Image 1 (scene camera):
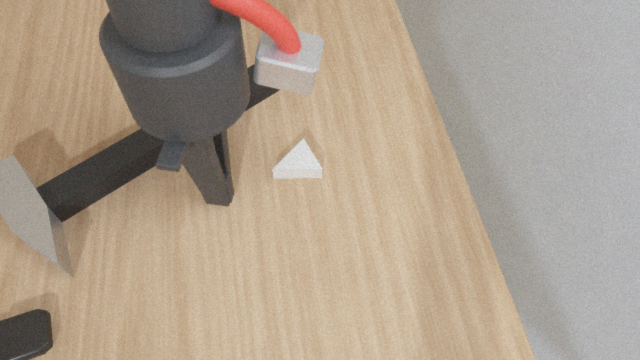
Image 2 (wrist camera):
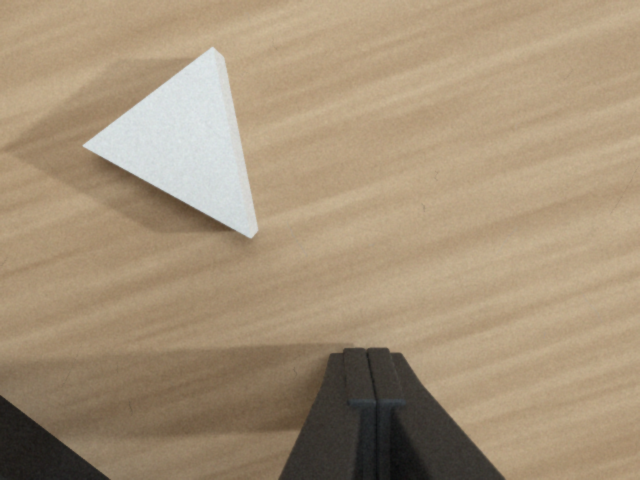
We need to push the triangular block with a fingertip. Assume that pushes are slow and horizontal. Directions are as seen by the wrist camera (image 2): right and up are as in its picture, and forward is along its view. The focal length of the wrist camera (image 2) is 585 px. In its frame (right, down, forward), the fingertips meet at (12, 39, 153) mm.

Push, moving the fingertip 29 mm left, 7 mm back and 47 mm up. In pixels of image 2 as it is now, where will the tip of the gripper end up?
(250, 207)

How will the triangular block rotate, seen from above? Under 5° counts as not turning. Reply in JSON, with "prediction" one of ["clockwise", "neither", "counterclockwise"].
{"prediction": "neither"}
